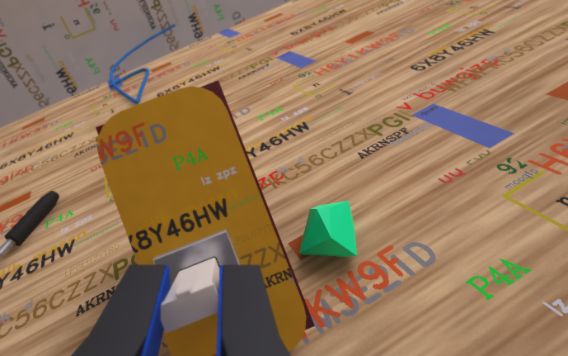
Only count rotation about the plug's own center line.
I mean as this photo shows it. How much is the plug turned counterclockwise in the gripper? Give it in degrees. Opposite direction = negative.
21.3
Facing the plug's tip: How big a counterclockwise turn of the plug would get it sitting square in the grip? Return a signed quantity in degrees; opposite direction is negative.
21.3
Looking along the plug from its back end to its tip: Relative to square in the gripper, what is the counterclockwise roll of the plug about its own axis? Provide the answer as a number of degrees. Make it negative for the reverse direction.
21.3
